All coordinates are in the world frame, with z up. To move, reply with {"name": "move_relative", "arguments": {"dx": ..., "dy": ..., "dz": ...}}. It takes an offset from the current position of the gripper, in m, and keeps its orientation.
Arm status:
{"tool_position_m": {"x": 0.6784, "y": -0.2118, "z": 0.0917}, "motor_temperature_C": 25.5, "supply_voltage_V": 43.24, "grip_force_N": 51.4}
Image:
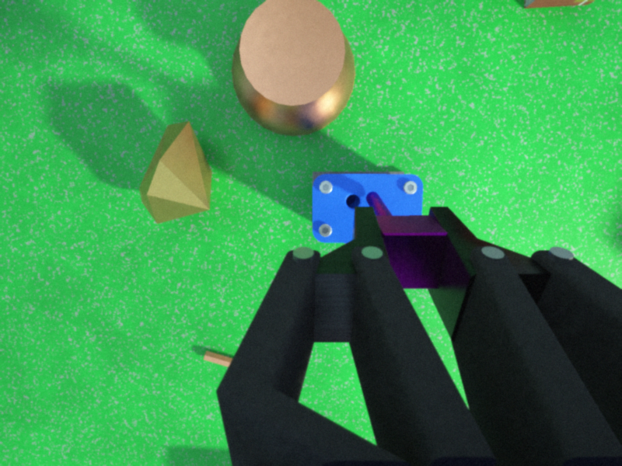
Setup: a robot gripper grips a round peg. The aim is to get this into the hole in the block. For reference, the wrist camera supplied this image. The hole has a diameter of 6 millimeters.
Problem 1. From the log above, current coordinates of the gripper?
{"x": 0.6784, "y": -0.2118, "z": 0.0917}
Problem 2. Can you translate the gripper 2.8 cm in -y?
{"name": "move_relative", "arguments": {"dx": 0.0000, "dy": -0.0280, "dz": 0.0000}}
